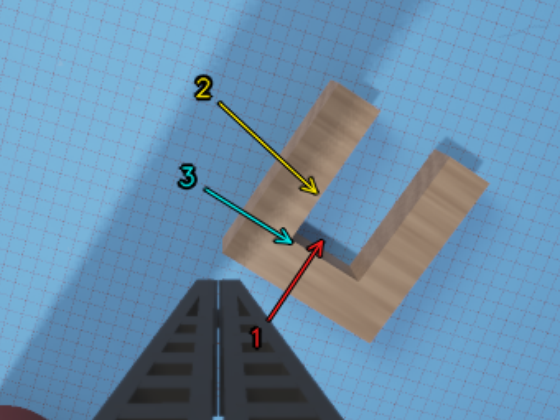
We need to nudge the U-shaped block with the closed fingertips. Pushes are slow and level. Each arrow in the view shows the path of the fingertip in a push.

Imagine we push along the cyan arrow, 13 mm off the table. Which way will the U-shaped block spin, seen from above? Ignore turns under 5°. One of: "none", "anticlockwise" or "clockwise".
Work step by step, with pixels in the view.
The push goes from (206, 189) to (290, 242).
In the view, it goes mostly right.
The center of mass is at (343, 222).
The push's line passes below the center of mass.
Pushing right, below the center of mass, turns it counterclockwise.
Answer: anticlockwise
